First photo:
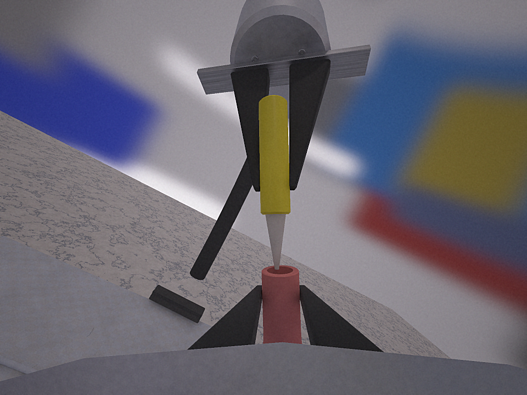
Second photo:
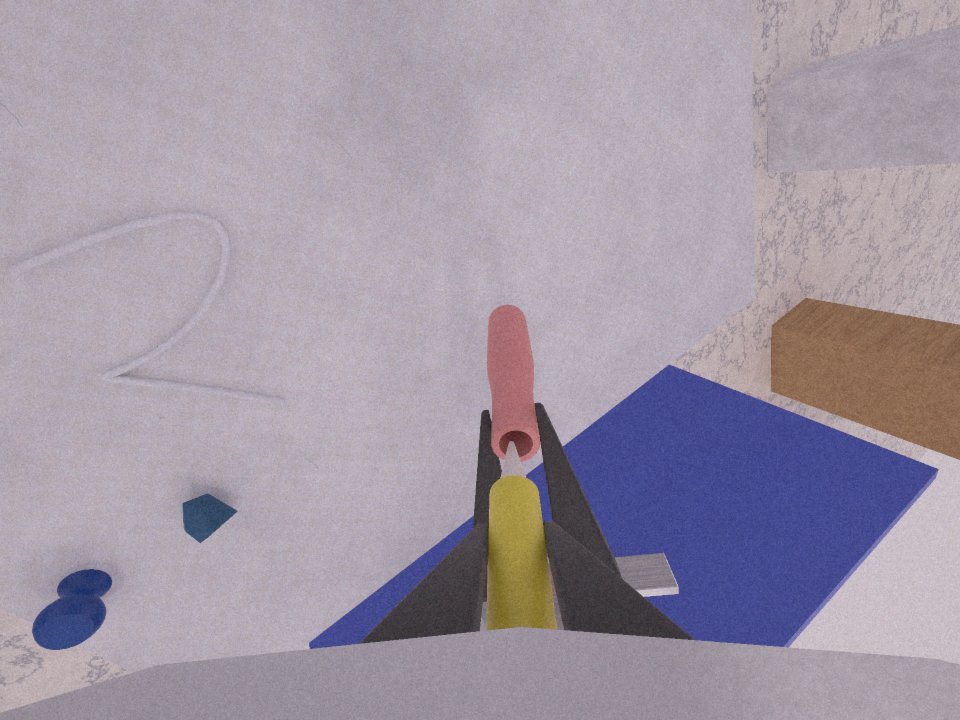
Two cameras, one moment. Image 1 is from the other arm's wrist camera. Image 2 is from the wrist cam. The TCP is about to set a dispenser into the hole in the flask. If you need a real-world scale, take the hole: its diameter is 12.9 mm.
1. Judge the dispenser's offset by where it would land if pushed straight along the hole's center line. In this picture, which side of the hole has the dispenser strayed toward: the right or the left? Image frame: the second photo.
It has strayed toward the left.
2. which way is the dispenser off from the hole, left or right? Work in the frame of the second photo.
left
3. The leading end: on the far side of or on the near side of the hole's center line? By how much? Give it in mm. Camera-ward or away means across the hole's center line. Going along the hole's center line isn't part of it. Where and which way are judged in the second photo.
1 mm to the near side
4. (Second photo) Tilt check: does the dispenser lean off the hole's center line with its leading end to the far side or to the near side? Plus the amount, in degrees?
4.5° to the far side
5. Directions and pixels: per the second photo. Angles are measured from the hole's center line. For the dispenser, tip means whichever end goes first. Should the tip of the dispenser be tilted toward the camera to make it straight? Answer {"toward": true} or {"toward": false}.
{"toward": true}
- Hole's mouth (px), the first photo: (280, 270)
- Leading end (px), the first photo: (276, 269)
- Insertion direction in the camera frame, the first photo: [0.03, 1.00, -0.03]
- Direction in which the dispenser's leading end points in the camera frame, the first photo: [0.02, 0.99, -0.11]
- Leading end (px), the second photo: (511, 443)
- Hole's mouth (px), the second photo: (515, 444)
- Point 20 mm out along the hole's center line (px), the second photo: (518, 482)
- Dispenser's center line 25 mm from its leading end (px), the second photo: (513, 487)
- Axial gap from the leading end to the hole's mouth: 0 mm
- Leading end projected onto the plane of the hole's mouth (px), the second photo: (511, 443)
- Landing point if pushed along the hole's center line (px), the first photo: (276, 269)
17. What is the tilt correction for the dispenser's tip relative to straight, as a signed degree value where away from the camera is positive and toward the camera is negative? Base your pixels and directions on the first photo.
+4.4°
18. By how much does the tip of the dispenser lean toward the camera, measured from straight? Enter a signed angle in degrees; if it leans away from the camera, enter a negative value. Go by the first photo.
4.4°
